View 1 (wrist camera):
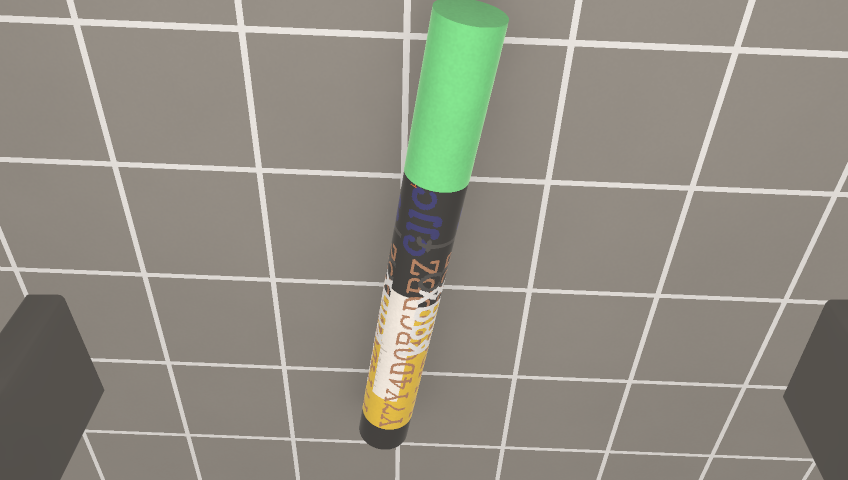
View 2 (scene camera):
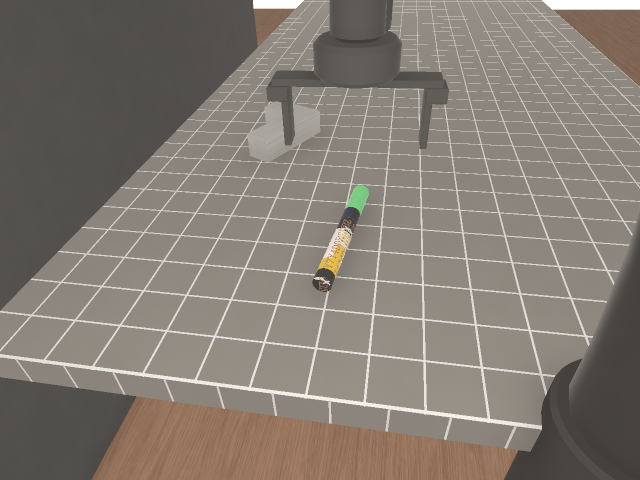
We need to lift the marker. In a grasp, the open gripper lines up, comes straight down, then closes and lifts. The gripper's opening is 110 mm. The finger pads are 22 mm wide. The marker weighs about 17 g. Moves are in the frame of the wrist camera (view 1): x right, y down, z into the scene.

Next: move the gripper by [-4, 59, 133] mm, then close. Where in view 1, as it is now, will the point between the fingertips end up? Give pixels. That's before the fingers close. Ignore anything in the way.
[419, 458]

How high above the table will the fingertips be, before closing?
7 mm

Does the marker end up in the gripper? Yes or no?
No
